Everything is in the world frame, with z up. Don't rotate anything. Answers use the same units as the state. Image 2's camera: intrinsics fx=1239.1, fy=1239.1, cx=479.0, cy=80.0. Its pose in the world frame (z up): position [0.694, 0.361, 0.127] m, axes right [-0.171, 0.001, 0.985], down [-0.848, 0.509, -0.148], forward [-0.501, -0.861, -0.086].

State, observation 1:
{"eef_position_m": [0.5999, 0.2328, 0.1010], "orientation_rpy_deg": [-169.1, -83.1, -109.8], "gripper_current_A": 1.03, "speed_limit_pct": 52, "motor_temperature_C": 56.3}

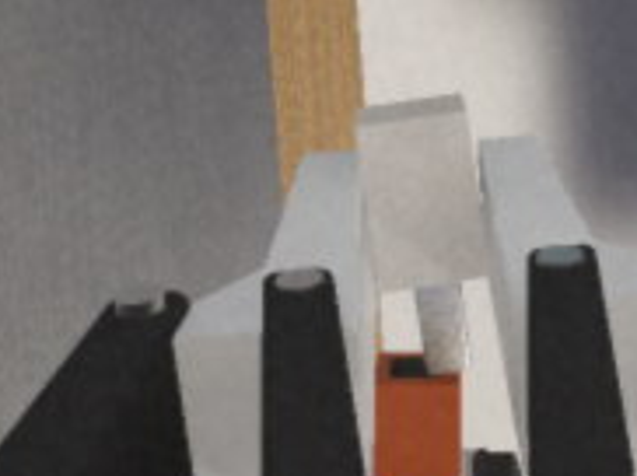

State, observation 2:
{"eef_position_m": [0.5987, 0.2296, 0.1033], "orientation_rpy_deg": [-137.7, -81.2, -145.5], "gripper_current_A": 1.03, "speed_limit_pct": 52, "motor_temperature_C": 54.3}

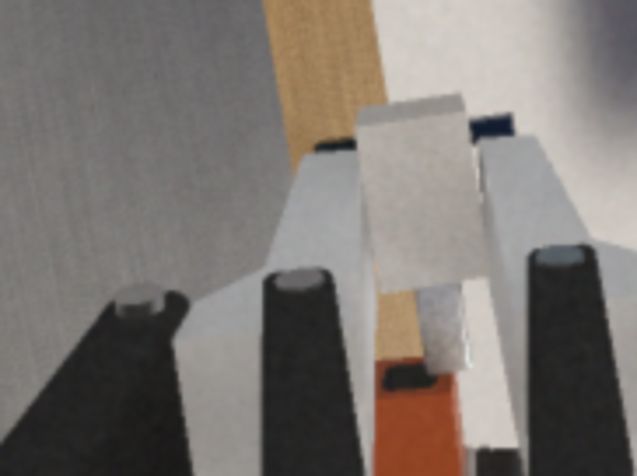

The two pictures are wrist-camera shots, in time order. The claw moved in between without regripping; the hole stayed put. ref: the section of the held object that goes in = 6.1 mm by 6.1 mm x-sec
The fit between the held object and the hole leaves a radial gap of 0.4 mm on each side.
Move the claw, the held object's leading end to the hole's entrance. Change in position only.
[0.0003, 0.0015, -0.0051]
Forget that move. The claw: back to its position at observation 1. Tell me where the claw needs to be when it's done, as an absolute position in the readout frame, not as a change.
[0.5999, 0.2328, 0.1010]
